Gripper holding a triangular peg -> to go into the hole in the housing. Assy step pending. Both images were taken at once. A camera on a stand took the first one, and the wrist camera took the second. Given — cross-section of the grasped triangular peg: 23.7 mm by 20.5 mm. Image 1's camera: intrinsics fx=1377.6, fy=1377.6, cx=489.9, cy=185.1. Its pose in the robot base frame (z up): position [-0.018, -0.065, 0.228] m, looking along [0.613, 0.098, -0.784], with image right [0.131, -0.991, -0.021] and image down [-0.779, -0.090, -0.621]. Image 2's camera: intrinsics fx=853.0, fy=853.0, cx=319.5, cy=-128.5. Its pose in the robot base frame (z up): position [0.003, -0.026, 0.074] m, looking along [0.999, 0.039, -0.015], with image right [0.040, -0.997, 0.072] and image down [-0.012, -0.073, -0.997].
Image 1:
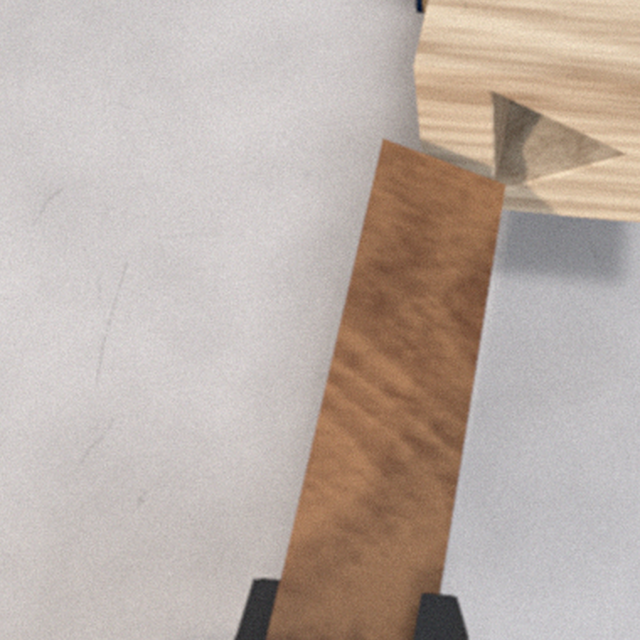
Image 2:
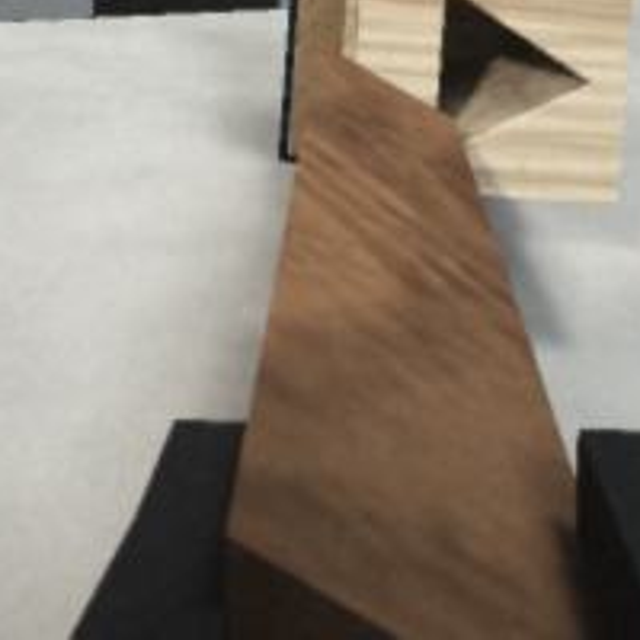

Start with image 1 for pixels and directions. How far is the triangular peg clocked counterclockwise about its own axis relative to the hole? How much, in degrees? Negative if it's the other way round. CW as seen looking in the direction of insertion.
4
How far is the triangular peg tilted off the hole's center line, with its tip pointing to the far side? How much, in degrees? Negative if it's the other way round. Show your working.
If it were straight, the triangular peg would be seen about 52° from end-on
It's seen about 54° from end-on
Its tail end leans 54 - 52 = 2° to the far side, so its tip points to the near side
So: -2
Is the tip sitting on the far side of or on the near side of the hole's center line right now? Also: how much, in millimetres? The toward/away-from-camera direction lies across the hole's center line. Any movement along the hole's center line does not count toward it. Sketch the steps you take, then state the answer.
Image 1: tip at [430, 181], hole at [537, 148]
Image 2: tip at [365, 119], hole at [489, 75]
Let g be the gap along the axis, d the offset away from image 1's camera, and s the offset to the right in image 1
s ≈ -17.8 mm
In image 1 it looks 8.5 mm out along the axis: 0.77 g + 0.64 d + 0.03 s = 8.5
In image 2 it looks -19.5 mm across the axis (right is positive): -0.7 d + 0.72 s = -19.5
Solving: g = 3.8 mm, d = 9.5 mm
So: 9.5 mm to the far side
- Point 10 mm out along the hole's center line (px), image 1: [531, 193]
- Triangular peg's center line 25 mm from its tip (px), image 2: [366, 187]
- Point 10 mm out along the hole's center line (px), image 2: [500, 93]
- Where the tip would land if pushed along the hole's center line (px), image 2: [365, 112]
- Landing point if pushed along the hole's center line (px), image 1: [433, 165]
